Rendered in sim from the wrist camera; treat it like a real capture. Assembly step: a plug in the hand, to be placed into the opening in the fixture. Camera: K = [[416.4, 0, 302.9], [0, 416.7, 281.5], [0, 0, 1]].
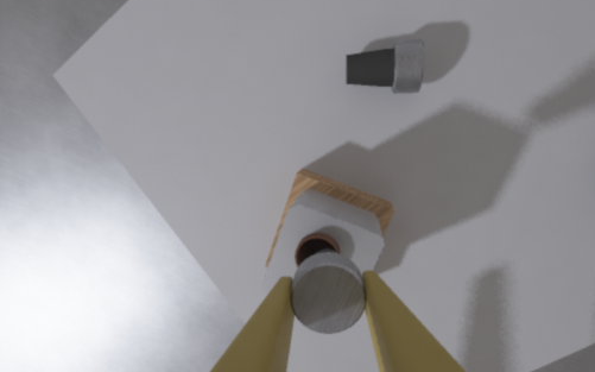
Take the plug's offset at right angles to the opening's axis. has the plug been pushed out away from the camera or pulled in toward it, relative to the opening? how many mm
pulled in toward the camera, 4.0 mm
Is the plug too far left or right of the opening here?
right
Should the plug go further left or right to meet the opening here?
left
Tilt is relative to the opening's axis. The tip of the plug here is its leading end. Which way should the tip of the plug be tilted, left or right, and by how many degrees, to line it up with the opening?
Right, 3 degrees
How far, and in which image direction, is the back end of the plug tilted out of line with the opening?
3° to the right
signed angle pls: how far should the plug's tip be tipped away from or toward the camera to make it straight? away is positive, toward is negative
-3°
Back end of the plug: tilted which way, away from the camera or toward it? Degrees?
Toward the camera, 3°
